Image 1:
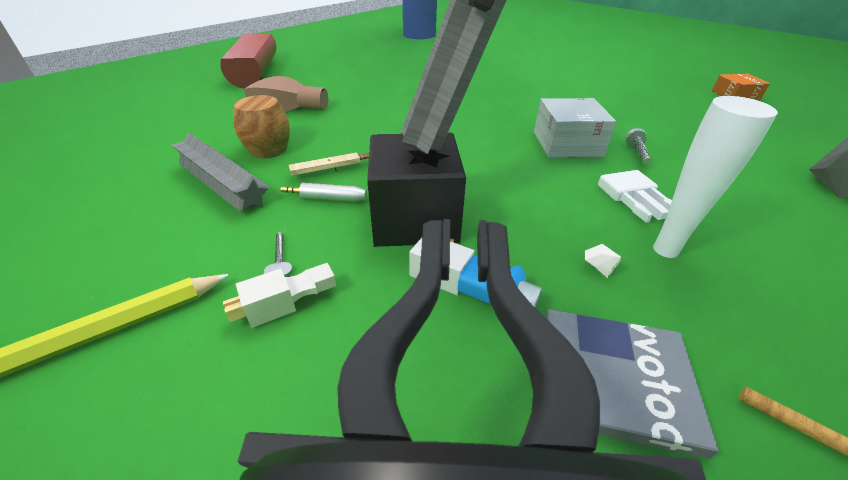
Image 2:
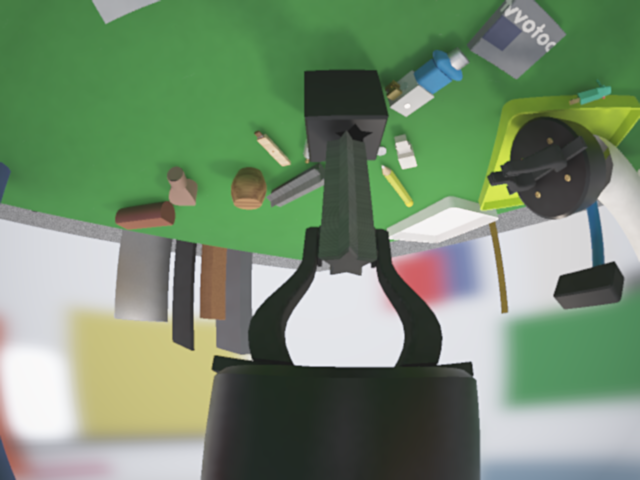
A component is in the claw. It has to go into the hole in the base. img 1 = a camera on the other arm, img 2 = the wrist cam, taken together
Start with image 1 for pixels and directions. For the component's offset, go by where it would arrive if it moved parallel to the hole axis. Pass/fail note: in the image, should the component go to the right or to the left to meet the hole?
To the right
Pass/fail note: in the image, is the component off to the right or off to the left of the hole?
Off to the left
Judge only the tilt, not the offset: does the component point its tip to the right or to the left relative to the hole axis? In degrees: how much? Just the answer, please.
left, 21.3 degrees
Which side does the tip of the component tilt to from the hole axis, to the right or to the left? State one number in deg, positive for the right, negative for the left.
-21.3
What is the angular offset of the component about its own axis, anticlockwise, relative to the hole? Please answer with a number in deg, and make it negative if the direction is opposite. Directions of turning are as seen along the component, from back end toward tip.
0.0
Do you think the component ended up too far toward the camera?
No
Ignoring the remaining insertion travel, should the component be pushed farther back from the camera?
No.
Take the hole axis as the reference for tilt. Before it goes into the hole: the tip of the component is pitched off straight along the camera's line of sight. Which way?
Toward the lens
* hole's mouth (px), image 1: (427, 156)
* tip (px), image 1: (418, 144)
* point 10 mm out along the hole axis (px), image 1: (427, 138)
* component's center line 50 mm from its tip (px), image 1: (458, 45)
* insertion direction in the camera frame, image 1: [-0.01, 0.76, 0.65]
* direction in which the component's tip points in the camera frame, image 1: [-0.37, 0.77, 0.52]
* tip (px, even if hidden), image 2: (345, 146)
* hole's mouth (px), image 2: (353, 136)
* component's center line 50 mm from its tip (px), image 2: (346, 202)
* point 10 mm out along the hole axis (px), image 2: (355, 149)
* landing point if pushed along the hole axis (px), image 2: (345, 140)
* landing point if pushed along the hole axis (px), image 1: (418, 152)
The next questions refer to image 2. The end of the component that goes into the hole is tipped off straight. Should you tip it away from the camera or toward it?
toward
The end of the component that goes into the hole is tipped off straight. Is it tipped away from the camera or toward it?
away
